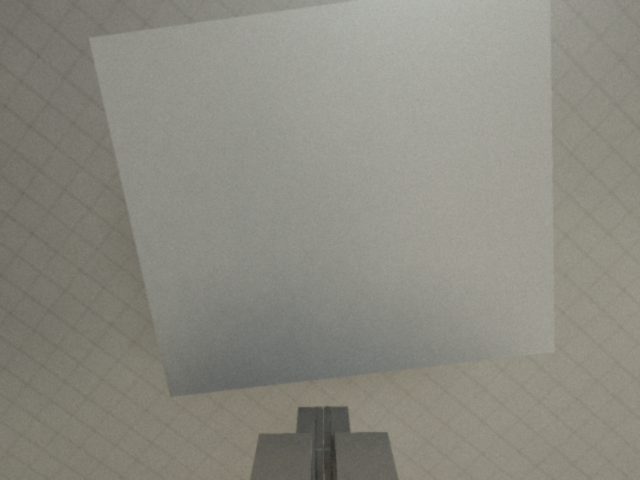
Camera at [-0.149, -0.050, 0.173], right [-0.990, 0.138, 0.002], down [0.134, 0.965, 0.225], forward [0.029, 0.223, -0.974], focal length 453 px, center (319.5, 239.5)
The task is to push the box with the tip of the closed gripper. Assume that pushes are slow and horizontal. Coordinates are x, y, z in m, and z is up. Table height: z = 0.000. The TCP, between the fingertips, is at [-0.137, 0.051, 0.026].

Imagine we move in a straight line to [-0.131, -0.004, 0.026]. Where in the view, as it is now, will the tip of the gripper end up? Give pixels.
[283, 279]

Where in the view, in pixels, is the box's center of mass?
[335, 192]

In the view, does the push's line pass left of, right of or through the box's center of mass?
Left of it

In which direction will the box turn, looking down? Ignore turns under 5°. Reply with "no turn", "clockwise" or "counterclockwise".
clockwise

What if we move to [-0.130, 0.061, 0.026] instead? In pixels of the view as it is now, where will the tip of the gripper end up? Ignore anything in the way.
[307, 445]

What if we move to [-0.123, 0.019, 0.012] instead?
[275, 328]
